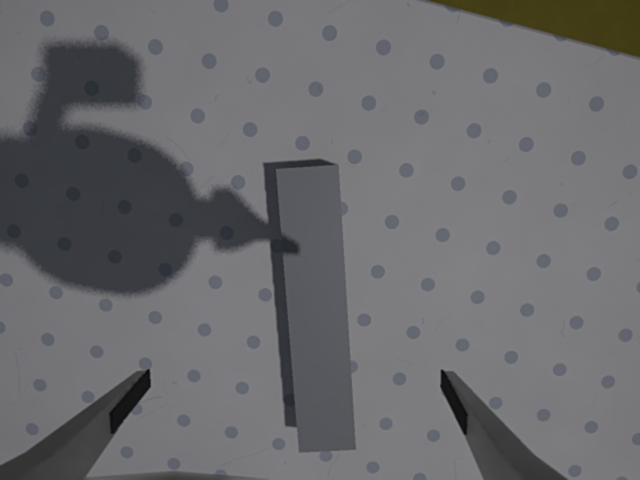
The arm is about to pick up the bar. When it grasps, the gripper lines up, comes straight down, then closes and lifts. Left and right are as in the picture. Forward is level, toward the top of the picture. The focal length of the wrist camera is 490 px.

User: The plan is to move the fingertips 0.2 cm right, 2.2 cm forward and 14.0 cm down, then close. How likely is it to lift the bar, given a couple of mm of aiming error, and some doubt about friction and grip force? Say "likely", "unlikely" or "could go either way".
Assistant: likely
